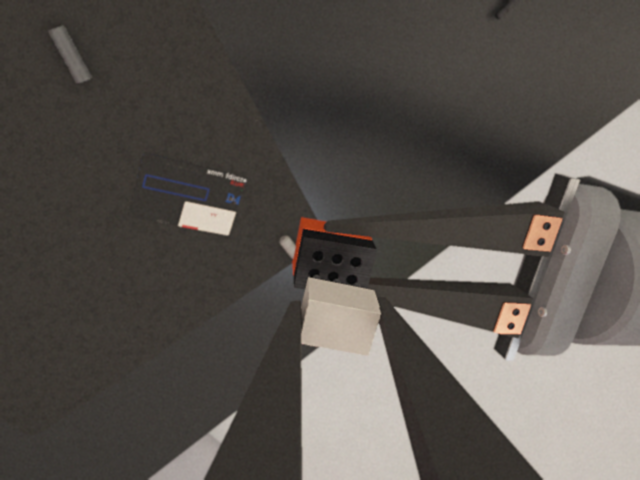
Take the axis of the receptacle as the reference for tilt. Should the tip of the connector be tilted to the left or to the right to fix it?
The tip should be tilted to the left.
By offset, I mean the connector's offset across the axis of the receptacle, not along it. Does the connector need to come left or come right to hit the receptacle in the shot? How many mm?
Right, 2.7 mm
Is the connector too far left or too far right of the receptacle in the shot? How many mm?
Left, 2.7 mm
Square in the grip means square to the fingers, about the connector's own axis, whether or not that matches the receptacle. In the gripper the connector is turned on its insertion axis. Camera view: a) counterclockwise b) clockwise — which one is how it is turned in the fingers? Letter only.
b
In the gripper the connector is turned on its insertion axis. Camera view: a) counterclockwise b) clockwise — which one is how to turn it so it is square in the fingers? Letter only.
a
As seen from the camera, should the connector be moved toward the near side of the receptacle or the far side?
near
